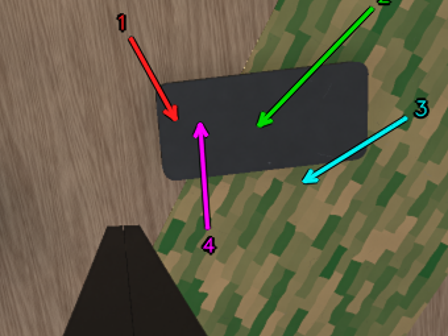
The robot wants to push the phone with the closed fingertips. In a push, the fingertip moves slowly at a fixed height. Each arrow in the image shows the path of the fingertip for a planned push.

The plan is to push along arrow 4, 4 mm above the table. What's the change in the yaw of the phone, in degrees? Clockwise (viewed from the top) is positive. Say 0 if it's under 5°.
24
